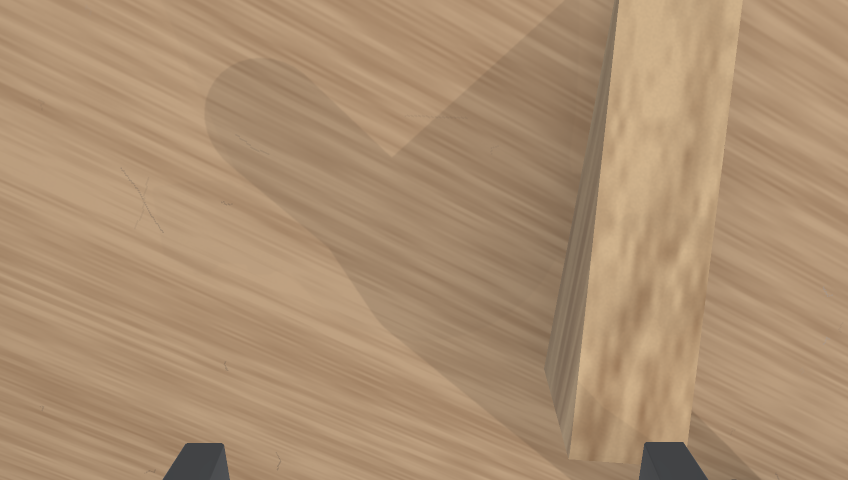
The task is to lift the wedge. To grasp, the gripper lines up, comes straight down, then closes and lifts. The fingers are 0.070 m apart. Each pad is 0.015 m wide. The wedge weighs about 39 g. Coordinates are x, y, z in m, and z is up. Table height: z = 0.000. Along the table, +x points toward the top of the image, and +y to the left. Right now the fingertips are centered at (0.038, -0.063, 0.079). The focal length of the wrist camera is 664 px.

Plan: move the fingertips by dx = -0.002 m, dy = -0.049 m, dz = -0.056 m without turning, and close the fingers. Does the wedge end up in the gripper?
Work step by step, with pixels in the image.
Open fingertips: (488, 319) and (771, 317)
Their height above the table: 0.023 m
Way in: clear.
The fingers overlap it by 0.008 m from their tips.
Width at the pads: 0.029 m
Once gripped, the pads press on it about 5° from head-on.
Weight: about 39 g
Center of mass: (630, 278), 0.007 m horizontally from the middle of where it's gripped
The pads can hold that.
Answer: Yes

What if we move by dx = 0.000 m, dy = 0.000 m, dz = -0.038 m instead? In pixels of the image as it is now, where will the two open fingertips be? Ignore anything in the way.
(276, 353) and (589, 351)
